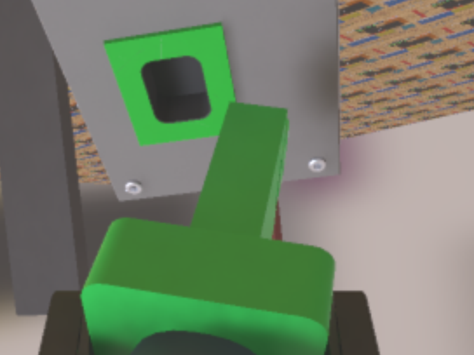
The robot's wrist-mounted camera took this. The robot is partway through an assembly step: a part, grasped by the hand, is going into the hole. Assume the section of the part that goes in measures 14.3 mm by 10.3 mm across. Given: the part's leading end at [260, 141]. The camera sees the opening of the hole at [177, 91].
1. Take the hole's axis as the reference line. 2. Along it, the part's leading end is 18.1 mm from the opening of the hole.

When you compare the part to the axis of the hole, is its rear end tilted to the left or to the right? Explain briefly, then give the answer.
Tip at [260, 141]
30 mm back along its center line: [232, 253]
If it were straight, that would be at [268, 269]
The difference has a component of 36.0 px to the left
At about 6.08 px/mm, that's 36.0 / 6.08 = 5.9 mm
Its rear end leans asin(5.9 / 30) = 11° that way, so its tip points to the right
=> Left

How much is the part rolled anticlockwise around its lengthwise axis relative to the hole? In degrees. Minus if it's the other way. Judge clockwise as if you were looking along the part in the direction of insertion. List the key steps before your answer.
Across its tip, its midline runs from [235, 138] to [285, 145]
Matched to the hole, that would run from [235, 141] to [285, 141]
So it's rolled about 10° clockwise
=> -10

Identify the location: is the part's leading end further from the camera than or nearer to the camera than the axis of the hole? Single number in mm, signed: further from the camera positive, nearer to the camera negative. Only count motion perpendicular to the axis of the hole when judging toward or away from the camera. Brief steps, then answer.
Tip at [260, 141], hole at [177, 91]
Gap along the axis ≈ 18.1 mm
Pushed straight in, it lands at [256, 79]
Its miss has a component of 10.7 px nearer to the camera
Scale that way ≈ 3.89 px/mm
Offset = 10.7 / 3.89 = 2.8 mm
=> -2.8

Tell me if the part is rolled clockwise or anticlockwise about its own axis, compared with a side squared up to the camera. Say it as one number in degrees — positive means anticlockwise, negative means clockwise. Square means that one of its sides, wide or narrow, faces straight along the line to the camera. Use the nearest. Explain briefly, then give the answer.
Across its tip, its midline runs from [235, 138] to [285, 145]
Square to the camera, that would run from [235, 135] to [285, 147]
So it's rolled about 7° anticlockwise
=> +7

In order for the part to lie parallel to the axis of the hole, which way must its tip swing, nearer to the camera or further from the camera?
Nearer

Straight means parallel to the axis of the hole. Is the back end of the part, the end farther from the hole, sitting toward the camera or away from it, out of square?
Toward the camera
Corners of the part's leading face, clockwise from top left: [236, 108], [289, 114], [282, 172], [234, 166]
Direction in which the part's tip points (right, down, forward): [0.20, -0.75, 0.63]
